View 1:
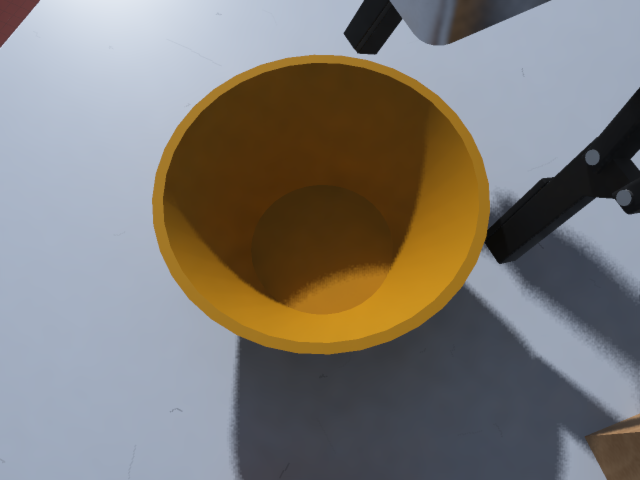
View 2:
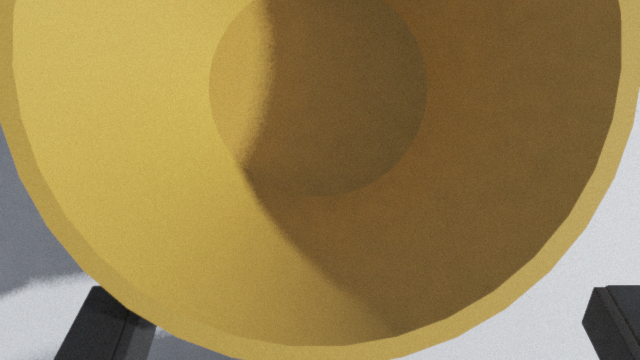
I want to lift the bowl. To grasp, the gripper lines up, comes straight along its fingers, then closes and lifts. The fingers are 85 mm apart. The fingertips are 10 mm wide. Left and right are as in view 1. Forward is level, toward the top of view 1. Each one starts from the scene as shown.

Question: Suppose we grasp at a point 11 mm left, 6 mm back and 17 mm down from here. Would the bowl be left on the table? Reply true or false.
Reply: true

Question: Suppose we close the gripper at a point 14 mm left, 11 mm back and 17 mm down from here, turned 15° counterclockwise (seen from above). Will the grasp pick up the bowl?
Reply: No

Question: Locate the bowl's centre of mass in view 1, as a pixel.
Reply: (321, 226)
